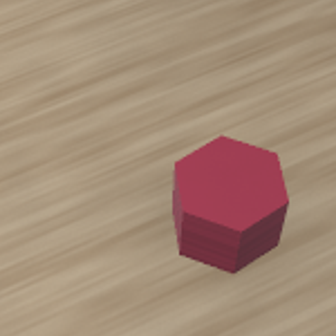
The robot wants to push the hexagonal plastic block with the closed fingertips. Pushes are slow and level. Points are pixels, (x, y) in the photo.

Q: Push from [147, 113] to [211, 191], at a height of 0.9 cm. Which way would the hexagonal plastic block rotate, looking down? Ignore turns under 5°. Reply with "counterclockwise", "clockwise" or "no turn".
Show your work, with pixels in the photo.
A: In the photo, it goes mostly down.
The center of mass is at [227, 205]. Projected to the push's height, it's at [226, 210].
The push's line passes through the center of mass.
Pushing down, through the center of mass, slides it with almost no turn.
Answer: no turn
